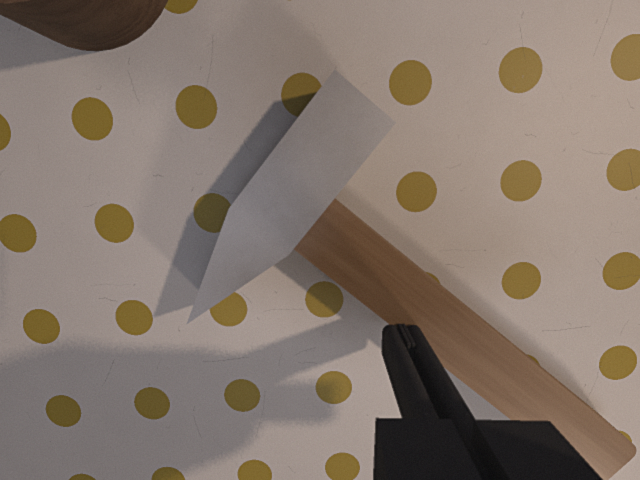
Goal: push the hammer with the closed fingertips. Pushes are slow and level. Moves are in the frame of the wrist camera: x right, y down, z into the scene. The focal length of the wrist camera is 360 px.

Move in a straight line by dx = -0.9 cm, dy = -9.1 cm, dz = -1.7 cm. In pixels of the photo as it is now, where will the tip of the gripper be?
(385, 83)

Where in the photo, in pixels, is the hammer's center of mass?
(309, 208)

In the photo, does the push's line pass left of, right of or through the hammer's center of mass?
Right of it

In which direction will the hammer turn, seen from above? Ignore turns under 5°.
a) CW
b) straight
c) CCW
c
